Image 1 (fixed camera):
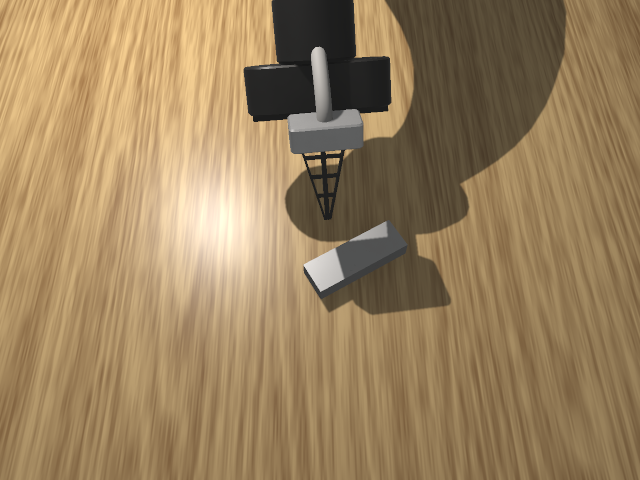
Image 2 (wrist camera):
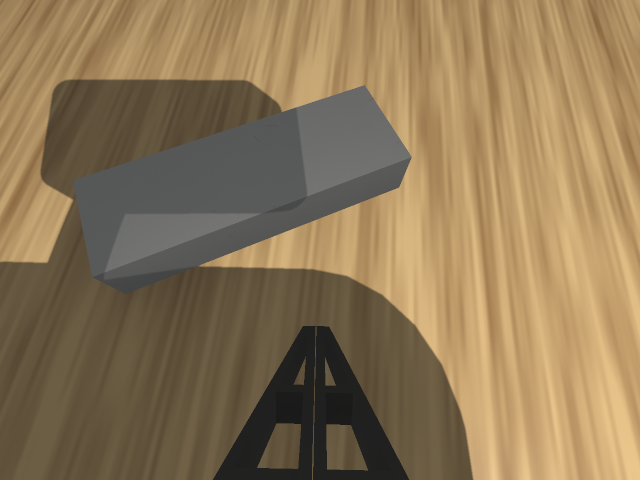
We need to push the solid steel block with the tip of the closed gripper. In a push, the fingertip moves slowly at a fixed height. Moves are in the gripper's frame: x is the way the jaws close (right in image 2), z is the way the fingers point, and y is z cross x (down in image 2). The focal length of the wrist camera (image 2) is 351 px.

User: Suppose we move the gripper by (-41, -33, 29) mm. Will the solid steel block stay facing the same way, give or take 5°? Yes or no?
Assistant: No

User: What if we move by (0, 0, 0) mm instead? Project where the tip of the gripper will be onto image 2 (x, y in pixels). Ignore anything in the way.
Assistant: (315, 336)

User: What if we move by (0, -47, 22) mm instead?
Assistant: (320, 155)
